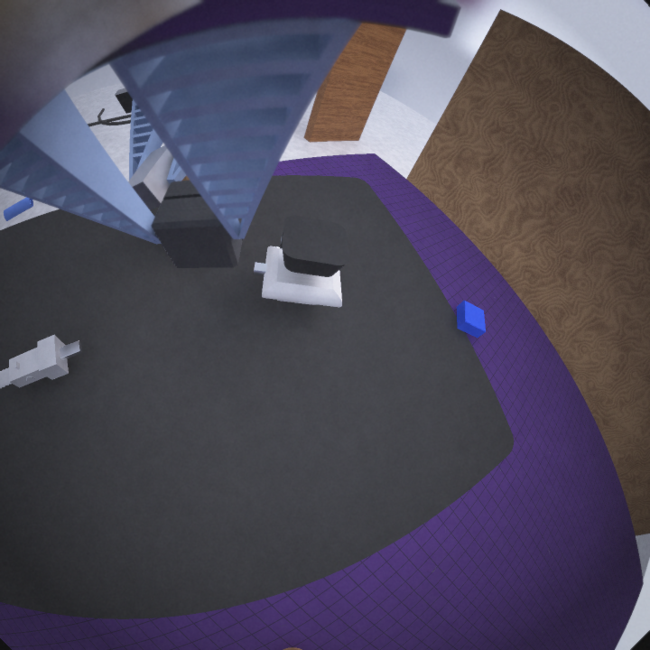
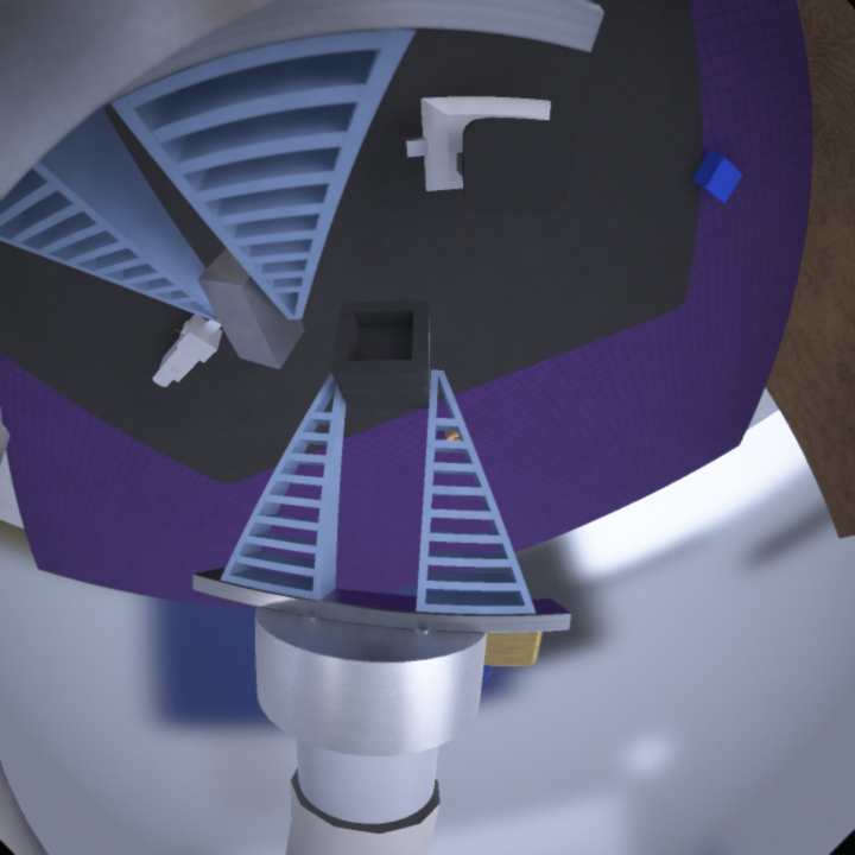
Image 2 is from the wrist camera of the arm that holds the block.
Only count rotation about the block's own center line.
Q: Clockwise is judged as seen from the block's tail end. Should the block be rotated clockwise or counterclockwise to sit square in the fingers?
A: Counterclockwise

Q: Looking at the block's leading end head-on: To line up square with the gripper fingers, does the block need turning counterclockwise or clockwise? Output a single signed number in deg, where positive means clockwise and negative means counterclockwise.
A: 18
